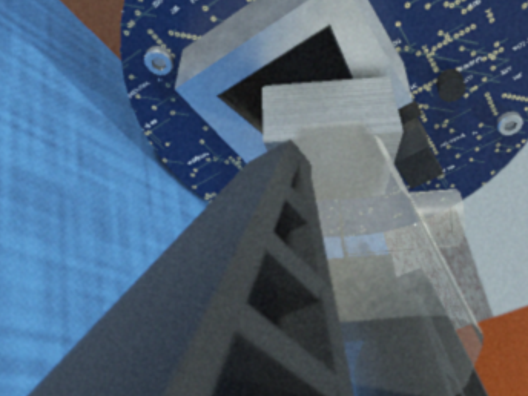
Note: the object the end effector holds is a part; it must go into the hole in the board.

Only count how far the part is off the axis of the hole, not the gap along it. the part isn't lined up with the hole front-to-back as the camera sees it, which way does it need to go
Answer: forward, toward the camera

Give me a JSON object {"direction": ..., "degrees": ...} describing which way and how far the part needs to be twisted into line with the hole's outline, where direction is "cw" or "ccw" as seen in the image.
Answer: {"direction": "ccw", "degrees": 30}

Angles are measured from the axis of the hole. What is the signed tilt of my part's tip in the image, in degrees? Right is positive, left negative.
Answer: -2°

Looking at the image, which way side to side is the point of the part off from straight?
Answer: Left

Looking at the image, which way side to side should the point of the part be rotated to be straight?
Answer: Right

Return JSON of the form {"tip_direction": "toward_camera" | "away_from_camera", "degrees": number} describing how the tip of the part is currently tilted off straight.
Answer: {"tip_direction": "toward_camera", "degrees": 2}

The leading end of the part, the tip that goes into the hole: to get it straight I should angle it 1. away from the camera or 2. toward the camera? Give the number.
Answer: 1

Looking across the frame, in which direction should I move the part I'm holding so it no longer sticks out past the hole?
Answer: To the left.

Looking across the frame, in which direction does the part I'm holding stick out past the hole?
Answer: To the right.

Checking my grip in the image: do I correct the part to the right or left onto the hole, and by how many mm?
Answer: Left, 6 mm
